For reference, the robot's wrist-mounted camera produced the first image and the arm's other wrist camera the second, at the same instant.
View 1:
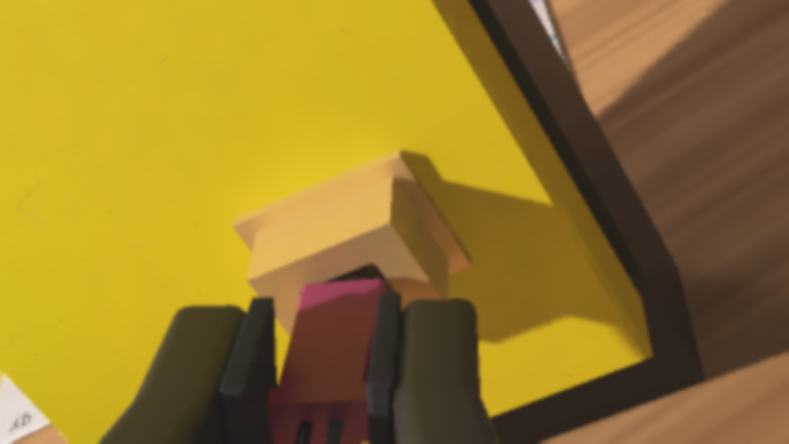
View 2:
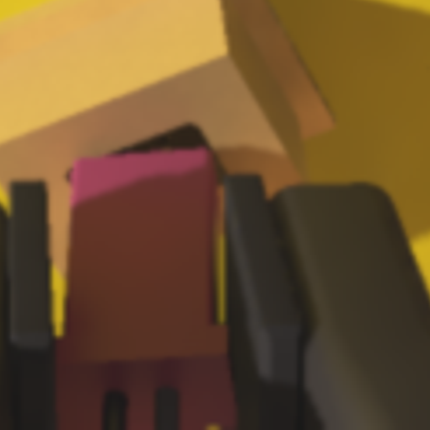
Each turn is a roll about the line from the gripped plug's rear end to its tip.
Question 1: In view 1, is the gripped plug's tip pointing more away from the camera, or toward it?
Away
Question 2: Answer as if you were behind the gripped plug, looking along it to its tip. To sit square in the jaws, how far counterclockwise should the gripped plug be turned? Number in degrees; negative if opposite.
-8.5
